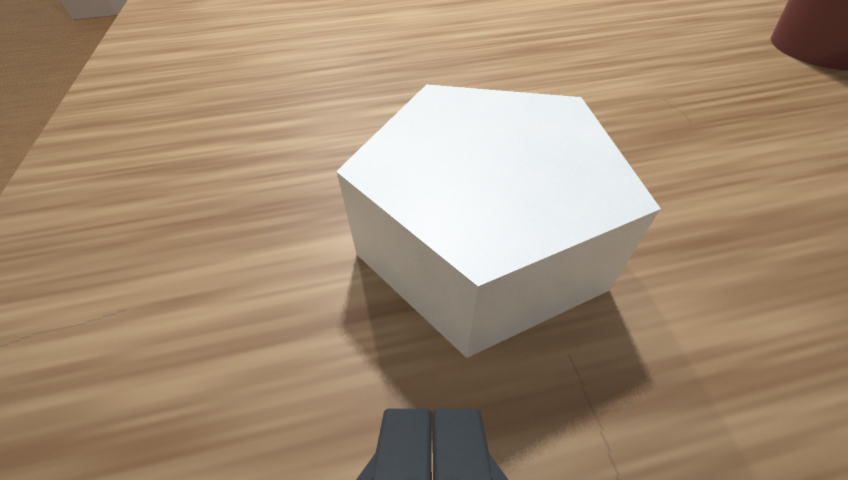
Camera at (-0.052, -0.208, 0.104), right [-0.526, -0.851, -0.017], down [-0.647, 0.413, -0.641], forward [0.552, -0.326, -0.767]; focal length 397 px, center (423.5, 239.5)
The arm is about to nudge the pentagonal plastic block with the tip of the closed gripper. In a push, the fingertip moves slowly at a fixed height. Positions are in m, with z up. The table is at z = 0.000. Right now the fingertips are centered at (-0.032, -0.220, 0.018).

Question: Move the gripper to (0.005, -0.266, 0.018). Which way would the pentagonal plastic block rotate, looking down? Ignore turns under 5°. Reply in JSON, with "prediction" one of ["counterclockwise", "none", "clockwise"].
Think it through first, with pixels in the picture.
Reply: The push goes from (432, 424) to (494, 222).
In the picture, it goes mostly up.
The center of mass is at (487, 203).
The push's line passes right of the center of mass.
Pushing up, right of the center of mass, turns it counterclockwise.
Answer: {"prediction": "counterclockwise"}
